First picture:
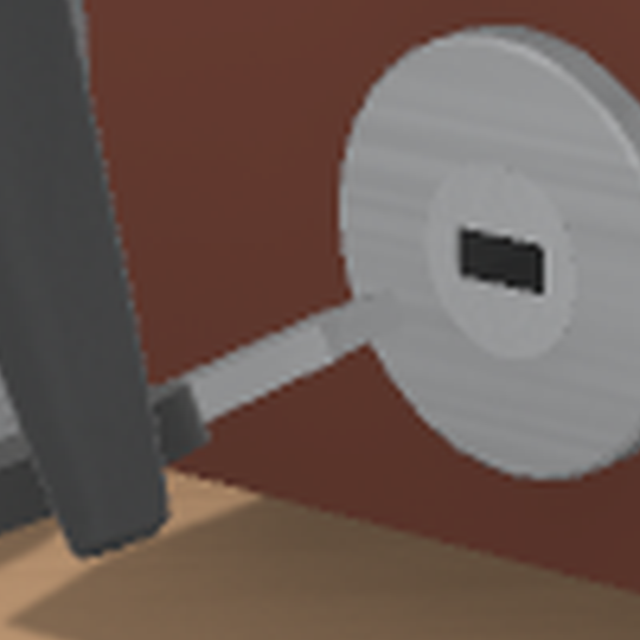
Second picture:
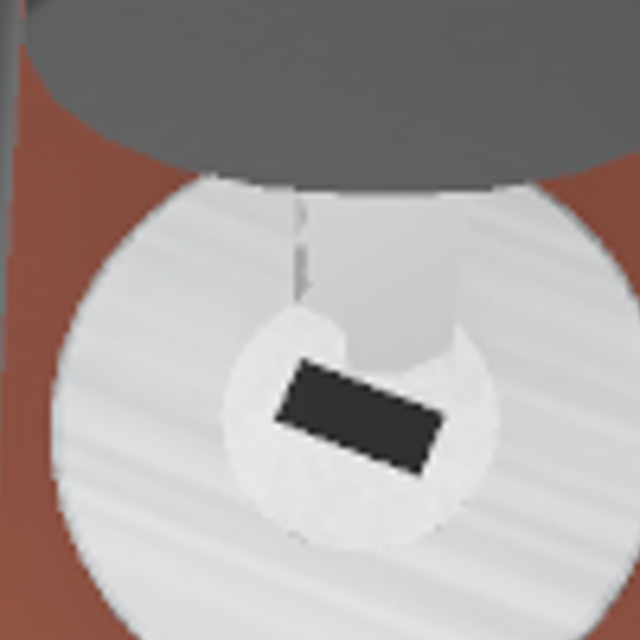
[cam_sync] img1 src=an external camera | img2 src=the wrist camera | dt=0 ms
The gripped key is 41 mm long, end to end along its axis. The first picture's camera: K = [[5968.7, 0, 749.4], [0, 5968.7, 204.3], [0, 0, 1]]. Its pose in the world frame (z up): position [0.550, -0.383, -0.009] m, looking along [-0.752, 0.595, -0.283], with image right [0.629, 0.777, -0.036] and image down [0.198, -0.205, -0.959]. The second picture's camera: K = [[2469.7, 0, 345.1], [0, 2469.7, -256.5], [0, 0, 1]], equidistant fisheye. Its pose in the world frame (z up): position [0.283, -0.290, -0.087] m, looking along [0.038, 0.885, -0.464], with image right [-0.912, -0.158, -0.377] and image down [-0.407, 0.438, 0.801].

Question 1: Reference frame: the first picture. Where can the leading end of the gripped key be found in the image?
[388, 309]

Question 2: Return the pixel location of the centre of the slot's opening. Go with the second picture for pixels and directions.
[360, 417]

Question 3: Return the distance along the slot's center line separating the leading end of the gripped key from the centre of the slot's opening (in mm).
9.3

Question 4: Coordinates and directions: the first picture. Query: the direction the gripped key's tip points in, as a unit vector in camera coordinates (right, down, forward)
[0.64, -0.30, 0.71]

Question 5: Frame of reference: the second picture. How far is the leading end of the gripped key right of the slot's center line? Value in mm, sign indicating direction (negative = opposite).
0.6

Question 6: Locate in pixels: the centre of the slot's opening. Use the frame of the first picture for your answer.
[500, 260]

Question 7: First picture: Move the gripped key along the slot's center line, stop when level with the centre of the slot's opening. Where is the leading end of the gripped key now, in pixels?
[496, 270]

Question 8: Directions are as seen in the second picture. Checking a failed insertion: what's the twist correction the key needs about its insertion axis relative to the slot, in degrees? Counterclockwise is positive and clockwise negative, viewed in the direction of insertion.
-21.5°

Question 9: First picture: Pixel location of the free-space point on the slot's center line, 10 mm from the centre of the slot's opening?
[384, 302]

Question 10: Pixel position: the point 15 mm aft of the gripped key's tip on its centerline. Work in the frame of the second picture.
[377, 203]

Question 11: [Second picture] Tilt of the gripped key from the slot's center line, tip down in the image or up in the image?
Down

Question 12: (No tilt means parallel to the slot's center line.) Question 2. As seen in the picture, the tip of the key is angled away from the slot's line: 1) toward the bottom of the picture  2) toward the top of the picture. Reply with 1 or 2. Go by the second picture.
1

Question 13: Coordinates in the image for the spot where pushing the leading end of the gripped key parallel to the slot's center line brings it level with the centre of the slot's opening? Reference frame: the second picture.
[373, 407]

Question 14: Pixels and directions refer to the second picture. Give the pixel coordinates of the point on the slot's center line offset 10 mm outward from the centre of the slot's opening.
[357, 354]

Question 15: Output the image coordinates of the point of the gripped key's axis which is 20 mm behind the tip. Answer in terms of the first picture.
[146, 420]

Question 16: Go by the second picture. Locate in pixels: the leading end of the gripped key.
[372, 348]
